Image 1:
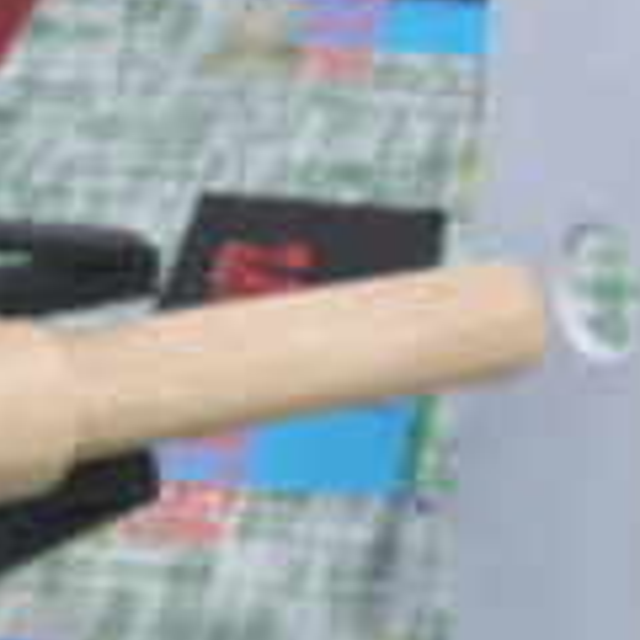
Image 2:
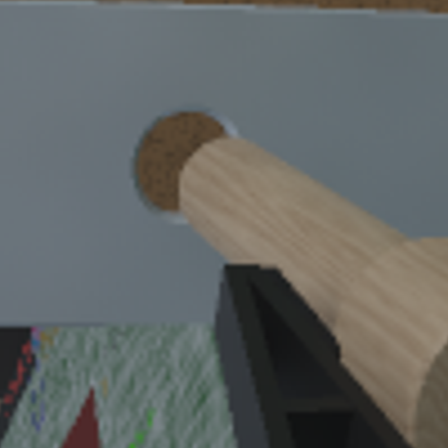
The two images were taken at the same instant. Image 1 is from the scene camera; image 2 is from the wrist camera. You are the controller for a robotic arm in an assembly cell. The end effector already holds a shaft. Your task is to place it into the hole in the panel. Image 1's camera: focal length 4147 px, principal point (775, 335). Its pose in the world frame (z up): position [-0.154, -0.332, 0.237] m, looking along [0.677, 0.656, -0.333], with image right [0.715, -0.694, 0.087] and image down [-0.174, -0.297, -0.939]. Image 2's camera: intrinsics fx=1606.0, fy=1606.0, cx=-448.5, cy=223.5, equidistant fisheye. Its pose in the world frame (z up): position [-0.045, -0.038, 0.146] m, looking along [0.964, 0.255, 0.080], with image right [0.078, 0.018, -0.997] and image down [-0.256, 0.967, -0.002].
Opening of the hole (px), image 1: (598, 291)
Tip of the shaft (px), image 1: (503, 319)
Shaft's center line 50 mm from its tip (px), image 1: (169, 378)
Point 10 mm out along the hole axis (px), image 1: (535, 305)
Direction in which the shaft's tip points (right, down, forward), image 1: [0.68, -0.13, 0.72]
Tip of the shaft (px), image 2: (228, 189)
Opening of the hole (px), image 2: (189, 165)
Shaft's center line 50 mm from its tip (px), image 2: (356, 285)
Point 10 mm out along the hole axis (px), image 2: (211, 181)
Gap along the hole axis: 15 mm
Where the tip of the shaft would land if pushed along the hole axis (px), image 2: (194, 164)
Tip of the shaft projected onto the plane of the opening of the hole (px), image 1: (598, 298)
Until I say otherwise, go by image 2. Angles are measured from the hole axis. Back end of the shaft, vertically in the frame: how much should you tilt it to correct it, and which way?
2°, down
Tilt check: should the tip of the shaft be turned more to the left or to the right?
left
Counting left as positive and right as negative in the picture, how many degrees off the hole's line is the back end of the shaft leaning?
3°
